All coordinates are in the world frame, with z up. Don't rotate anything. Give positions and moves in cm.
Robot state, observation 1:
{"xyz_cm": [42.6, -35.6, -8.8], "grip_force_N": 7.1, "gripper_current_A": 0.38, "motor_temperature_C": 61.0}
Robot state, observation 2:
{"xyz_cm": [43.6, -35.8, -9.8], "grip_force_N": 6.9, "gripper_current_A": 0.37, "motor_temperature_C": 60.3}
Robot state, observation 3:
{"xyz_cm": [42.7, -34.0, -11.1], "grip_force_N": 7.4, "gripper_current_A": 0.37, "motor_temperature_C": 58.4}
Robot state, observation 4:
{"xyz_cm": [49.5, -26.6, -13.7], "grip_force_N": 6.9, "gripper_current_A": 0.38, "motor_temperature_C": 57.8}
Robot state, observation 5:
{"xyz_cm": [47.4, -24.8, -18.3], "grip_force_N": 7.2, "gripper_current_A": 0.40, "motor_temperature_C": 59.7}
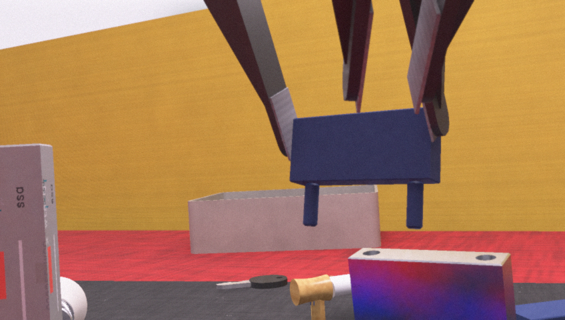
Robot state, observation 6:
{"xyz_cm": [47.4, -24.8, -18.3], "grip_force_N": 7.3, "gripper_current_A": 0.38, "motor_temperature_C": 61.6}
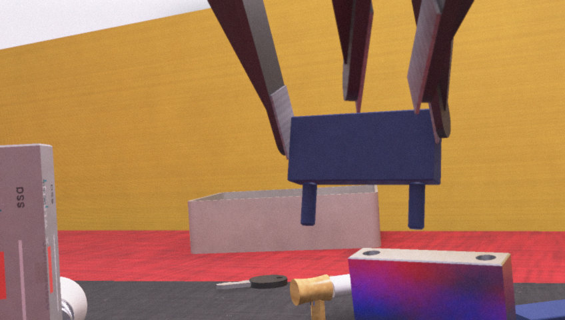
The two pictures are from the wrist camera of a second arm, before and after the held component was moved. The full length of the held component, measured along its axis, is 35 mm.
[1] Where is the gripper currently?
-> [47.4, -24.8, -18.3]
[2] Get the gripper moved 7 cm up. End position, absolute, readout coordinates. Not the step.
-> [47.4, -24.8, -11.3]
